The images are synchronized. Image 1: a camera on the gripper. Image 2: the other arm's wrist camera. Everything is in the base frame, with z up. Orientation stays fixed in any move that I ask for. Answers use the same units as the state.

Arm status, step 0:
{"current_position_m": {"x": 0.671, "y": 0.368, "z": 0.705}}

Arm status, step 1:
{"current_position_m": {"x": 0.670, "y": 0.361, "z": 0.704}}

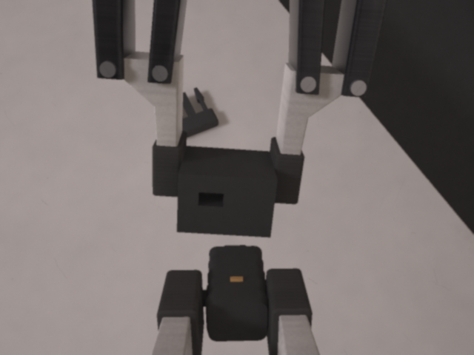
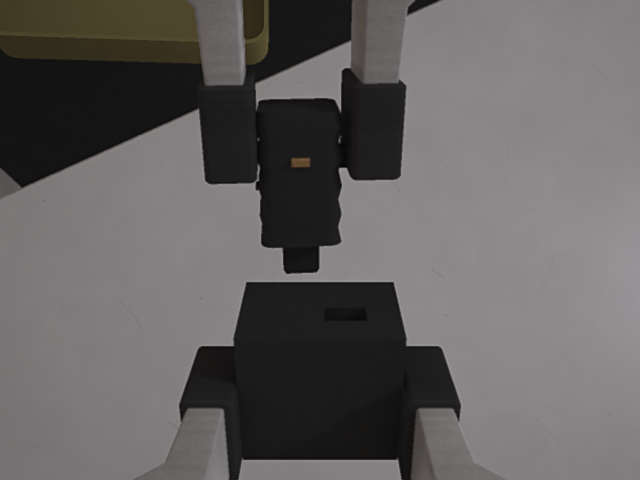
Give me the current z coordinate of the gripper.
0.704 m
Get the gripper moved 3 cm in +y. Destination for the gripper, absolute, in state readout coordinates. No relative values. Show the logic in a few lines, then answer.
Now at {"x": 0.670, "y": 0.361, "z": 0.704}
Move by {"x": 0.000, "y": 0.030, "z": 0.000}
x: 0.670 + 0.000 = 0.670
y: 0.361 + 0.030 = 0.391
z: 0.704 + 0.000 = 0.704
=> {"x": 0.670, "y": 0.391, "z": 0.704}
